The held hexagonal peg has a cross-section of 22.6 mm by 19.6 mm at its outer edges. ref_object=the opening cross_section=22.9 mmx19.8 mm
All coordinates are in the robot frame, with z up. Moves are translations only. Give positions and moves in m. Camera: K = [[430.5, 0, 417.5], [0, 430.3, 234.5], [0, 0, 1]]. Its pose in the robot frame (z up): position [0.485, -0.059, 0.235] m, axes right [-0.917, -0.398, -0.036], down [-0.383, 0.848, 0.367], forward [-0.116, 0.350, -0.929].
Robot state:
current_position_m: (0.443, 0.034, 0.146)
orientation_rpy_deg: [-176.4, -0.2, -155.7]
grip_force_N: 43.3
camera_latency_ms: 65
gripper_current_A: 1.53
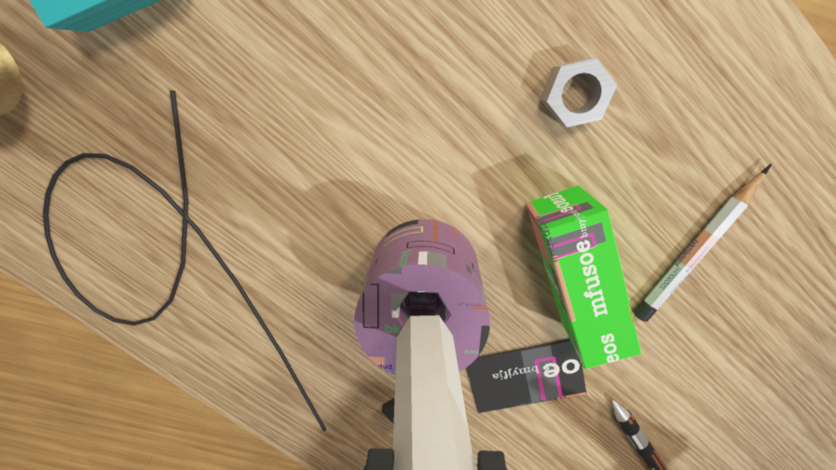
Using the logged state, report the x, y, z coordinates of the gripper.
(0.443, 0.034, 0.146)
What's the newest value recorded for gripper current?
1.53 A
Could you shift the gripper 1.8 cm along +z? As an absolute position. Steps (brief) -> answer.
Now at (0.443, 0.034, 0.146)
Move by (0.000, 0.000, 0.018)
x: 0.443 + 0.000 = 0.443
y: 0.034 + 0.000 = 0.034
z: 0.146 + 0.018 = 0.164
=> (0.443, 0.034, 0.164)
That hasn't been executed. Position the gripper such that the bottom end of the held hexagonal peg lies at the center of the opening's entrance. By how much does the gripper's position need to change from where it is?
(0.003, -0.004, -0.009)
